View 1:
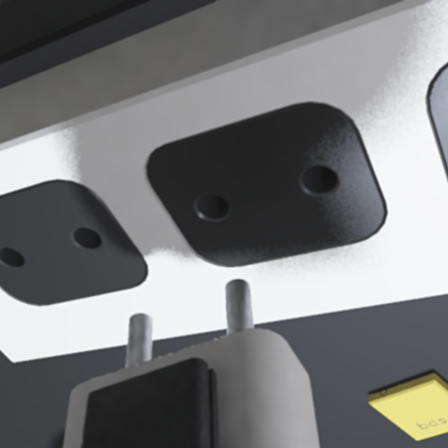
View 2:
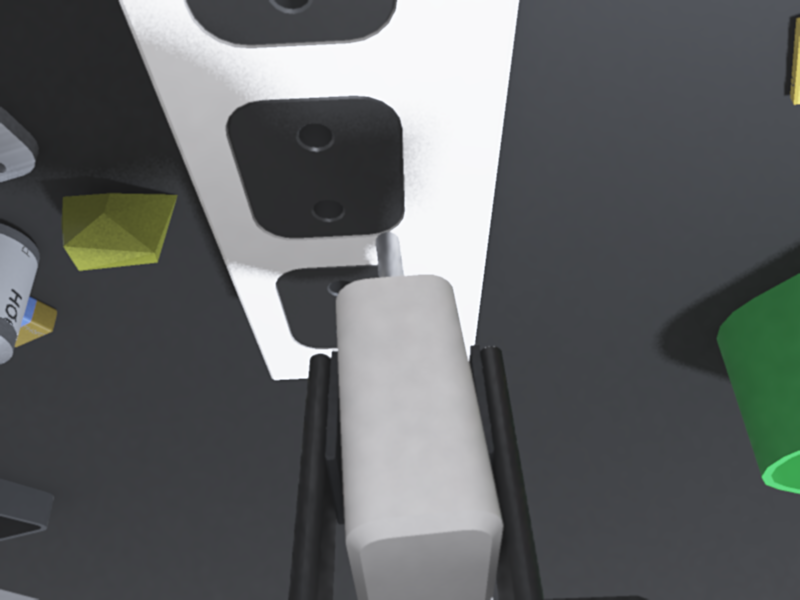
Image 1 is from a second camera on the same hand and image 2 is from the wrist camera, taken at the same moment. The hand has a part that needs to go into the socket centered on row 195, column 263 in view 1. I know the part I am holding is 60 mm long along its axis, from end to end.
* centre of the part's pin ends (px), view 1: [187, 302]
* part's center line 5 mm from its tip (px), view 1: [188, 324]
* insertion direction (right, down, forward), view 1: [0.20, -0.75, 0.63]
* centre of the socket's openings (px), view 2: [322, 176]
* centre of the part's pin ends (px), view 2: [389, 276]
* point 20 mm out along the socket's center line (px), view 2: [320, 269]
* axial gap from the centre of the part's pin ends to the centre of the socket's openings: 10.2 mm
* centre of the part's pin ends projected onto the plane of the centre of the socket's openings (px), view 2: [387, 234]
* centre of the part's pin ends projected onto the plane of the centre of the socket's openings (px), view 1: [199, 260]
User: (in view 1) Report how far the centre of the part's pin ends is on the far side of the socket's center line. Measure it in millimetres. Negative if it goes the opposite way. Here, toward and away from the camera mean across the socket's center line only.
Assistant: 19.0
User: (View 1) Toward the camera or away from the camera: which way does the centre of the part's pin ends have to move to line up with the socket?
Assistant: toward
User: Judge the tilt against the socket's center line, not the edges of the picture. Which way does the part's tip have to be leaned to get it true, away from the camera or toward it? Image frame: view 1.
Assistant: Toward
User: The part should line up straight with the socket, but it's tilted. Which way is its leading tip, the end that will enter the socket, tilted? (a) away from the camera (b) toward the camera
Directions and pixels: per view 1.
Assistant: a
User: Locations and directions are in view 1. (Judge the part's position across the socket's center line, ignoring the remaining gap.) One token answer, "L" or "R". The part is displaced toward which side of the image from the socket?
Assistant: L
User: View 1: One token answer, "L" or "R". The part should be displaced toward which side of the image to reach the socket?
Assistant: R
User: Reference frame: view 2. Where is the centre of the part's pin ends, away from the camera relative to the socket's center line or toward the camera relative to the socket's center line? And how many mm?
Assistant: away, 16.8 mm
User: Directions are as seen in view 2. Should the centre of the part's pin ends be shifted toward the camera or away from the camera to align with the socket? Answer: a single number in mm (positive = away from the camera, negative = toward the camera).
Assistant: -16.8
